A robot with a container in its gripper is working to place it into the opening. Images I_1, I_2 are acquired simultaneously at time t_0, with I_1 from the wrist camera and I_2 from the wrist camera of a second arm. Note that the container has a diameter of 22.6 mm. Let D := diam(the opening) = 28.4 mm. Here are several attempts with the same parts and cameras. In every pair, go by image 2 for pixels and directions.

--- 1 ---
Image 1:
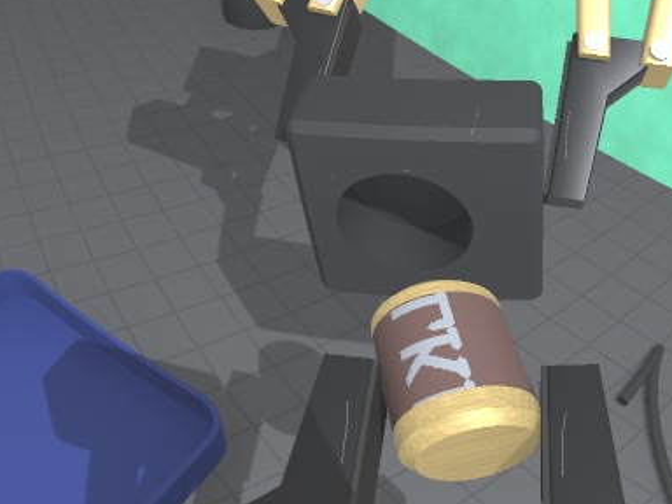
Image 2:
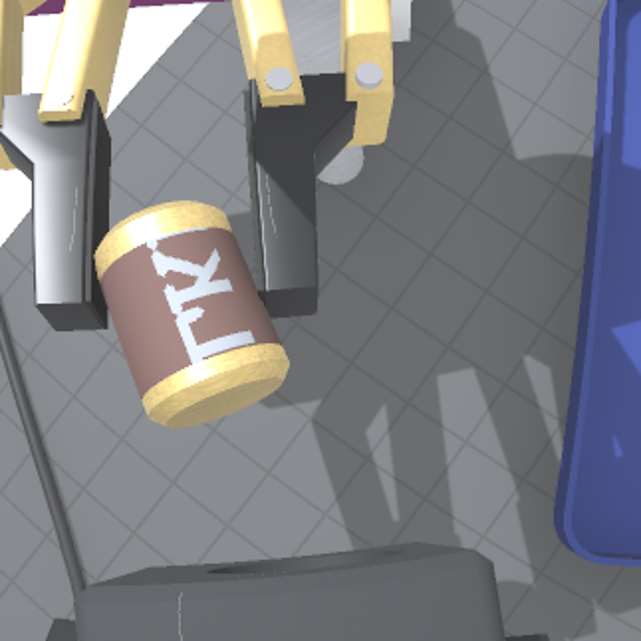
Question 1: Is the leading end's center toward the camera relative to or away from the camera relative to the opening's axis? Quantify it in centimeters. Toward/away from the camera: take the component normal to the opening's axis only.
toward, 0.2 cm

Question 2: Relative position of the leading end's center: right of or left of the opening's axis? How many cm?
left, 0.9 cm

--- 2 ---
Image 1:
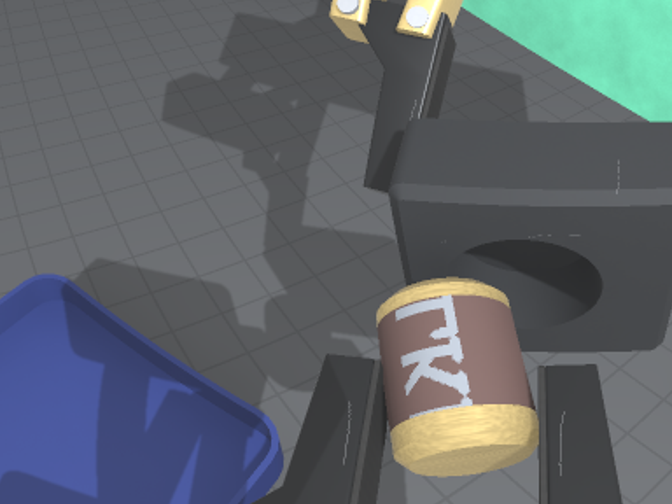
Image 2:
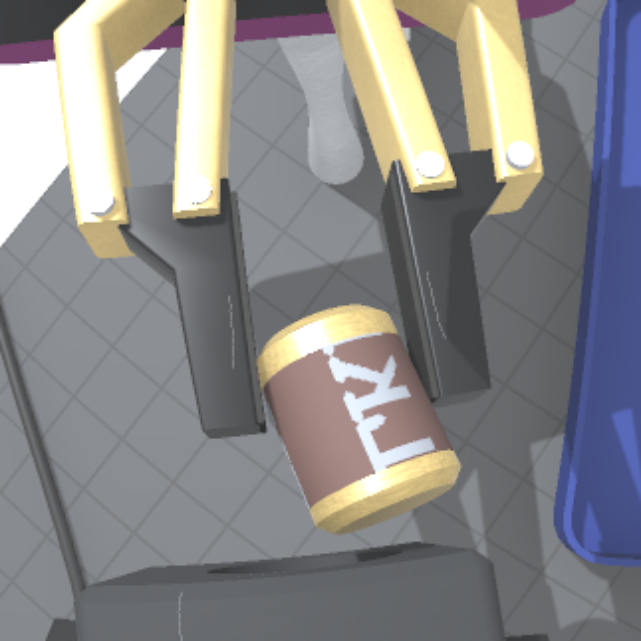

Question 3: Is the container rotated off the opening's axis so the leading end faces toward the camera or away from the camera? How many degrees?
toward, 7°

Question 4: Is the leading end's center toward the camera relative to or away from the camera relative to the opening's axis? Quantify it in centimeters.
toward, 0.2 cm

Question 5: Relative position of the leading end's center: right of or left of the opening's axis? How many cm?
right, 1.4 cm

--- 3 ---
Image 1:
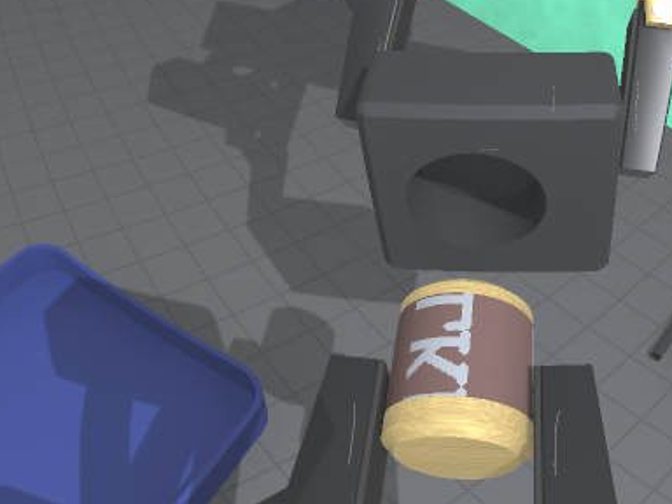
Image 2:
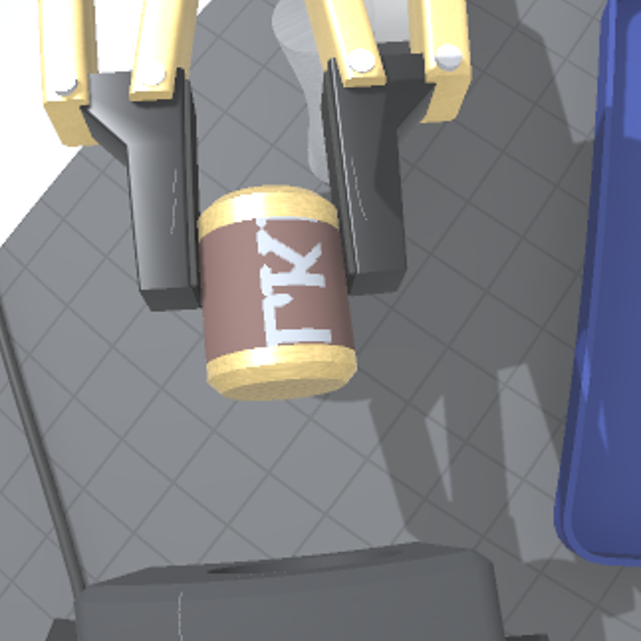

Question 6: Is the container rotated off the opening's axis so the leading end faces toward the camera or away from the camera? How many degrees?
0°

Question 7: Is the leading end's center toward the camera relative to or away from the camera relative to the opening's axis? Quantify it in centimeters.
0.0 cm

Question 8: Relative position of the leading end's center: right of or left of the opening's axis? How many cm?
0.0 cm

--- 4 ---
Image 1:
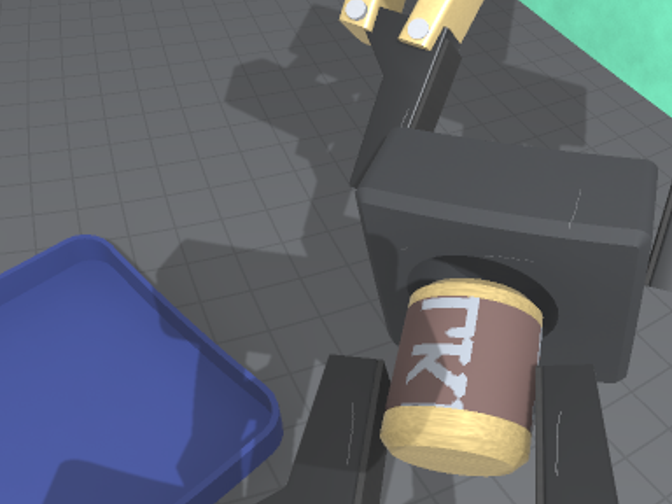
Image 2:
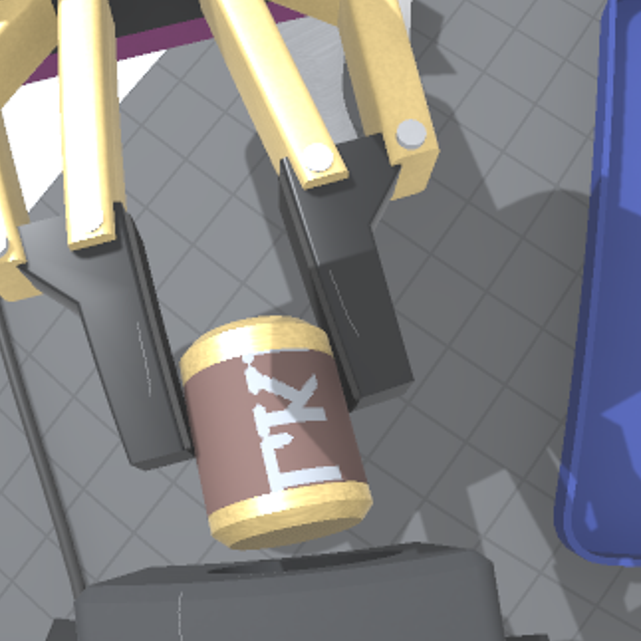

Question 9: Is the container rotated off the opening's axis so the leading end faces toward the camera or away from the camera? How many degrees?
toward, 9°

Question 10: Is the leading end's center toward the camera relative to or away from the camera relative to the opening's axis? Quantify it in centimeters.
toward, 0.7 cm

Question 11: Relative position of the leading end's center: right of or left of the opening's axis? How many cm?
left, 0.1 cm

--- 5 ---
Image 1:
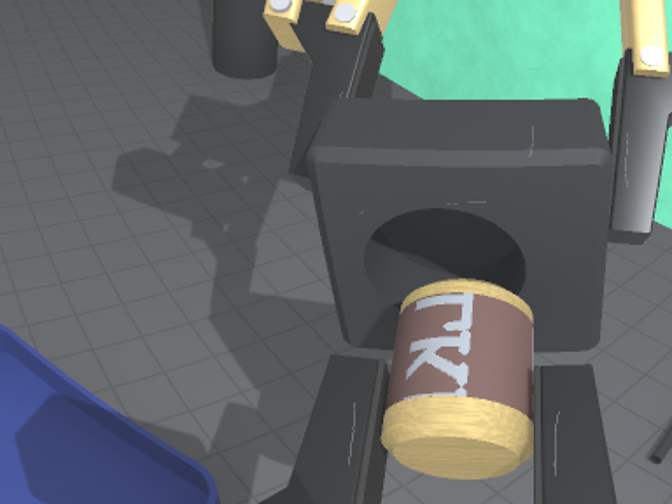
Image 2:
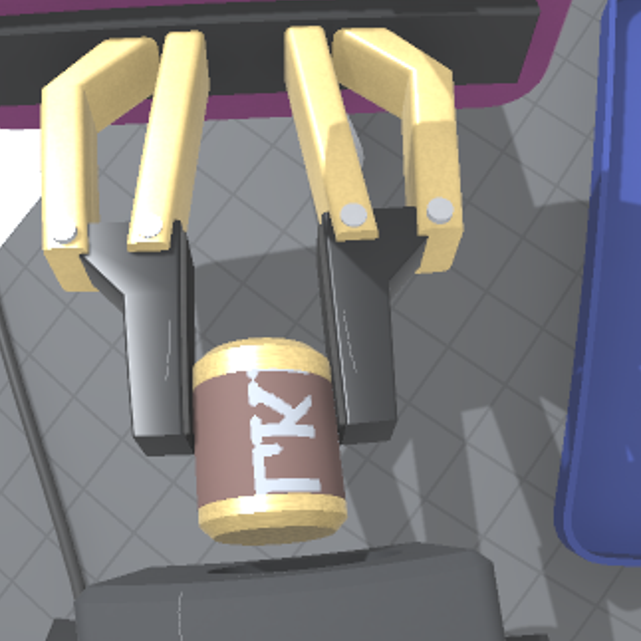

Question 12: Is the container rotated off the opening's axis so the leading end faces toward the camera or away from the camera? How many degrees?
toward, 10°

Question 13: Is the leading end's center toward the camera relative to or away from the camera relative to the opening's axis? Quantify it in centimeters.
away, 0.6 cm

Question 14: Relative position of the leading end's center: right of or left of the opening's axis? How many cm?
left, 0.4 cm

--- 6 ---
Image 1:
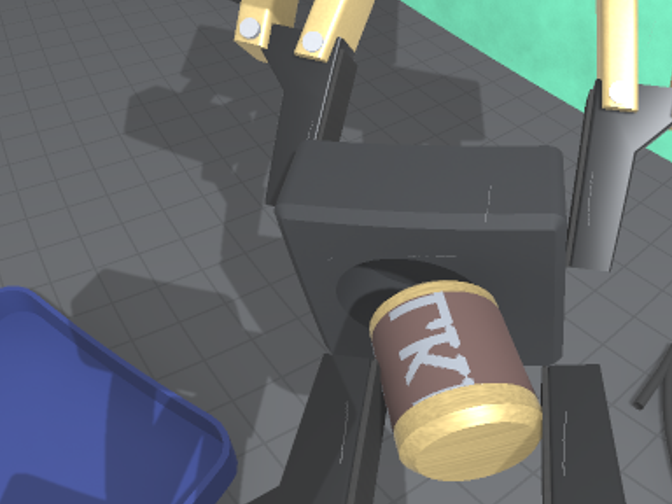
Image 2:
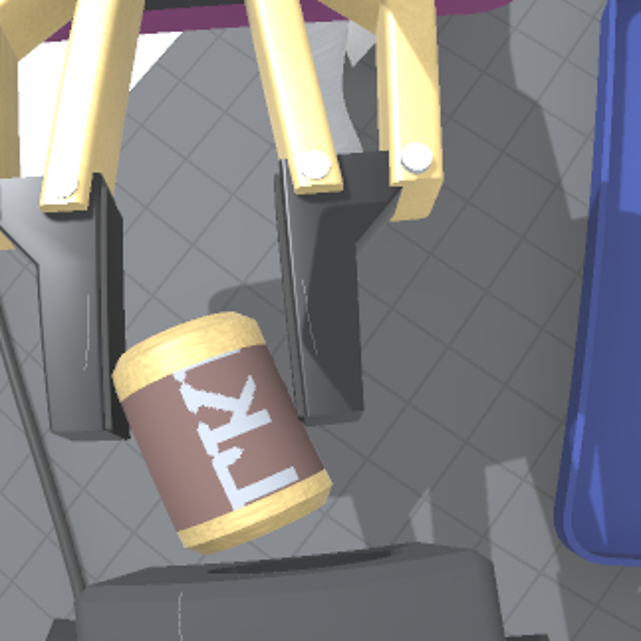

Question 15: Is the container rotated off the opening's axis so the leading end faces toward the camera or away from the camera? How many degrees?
away, 4°

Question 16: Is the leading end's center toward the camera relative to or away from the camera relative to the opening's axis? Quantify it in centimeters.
toward, 0.5 cm

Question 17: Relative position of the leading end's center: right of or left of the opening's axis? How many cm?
left, 0.5 cm
